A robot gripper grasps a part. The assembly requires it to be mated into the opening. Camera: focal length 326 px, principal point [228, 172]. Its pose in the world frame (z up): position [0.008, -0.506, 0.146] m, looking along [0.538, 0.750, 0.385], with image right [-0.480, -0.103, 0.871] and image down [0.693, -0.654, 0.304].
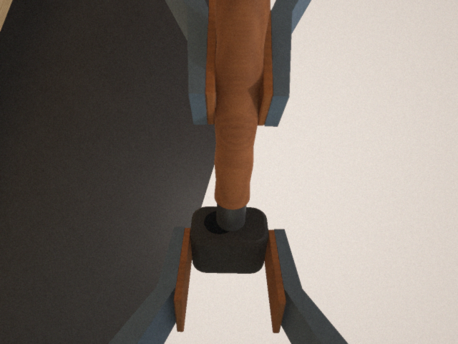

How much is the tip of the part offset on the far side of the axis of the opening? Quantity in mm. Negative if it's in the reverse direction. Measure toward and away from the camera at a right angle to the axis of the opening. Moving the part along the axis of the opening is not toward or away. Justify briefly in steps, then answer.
Tip at [230, 220], opening at [219, 222]
Gap along the axis ≈ 0.2 mm
Pushed straight in, it lands at [230, 220]
Its miss has a component of 1.6 px to the far side
Scale that way ≈ 1.86 px/mm
Offset = 1.6 / 1.86 = 0.9 mm
Answer: +0.9
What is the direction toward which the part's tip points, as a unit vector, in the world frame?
[0.89, 0.00, 0.45]
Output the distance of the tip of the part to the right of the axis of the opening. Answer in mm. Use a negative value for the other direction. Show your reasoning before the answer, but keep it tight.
Tip at [230, 220], opening at [219, 222]
Gap along the axis ≈ 0.2 mm
Pushed straight in, it lands at [230, 220]
Its miss has a component of 11.3 px right
Scale that way ≈ 2.41 px/mm
Offset = 11.3 / 2.41 = 4.7 mm
Answer: +4.7
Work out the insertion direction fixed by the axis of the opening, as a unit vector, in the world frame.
[0.89, 0.00, 0.45]
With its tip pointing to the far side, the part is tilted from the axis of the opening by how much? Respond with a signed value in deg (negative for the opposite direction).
0
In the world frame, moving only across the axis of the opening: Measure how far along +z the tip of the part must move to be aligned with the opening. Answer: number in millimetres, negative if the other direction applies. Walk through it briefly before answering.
Move right ≈ -4.7 mm, along [-0.45, -0.12, 0.88]
Move to the far side ≈ -0.8 mm, along [-0.06, 0.99, 0.11]
z: -4.7 × 0.88 + -0.8 × 0.11 = -4.2 mm
Answer: -4.2
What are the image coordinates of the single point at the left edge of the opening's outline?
[204, 221]
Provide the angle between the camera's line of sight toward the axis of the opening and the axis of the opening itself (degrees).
40°
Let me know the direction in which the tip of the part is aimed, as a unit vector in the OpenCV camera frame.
[-0.03, 0.76, 0.65]
